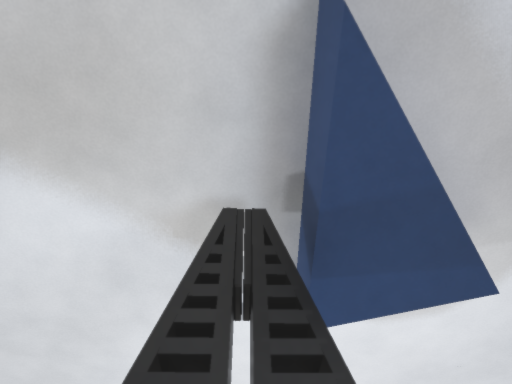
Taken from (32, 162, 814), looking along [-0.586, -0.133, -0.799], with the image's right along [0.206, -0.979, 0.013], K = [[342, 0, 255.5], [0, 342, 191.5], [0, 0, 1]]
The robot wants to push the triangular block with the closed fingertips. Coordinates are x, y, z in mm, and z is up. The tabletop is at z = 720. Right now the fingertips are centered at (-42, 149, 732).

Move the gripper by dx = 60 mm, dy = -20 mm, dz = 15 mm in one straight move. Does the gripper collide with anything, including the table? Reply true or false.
true
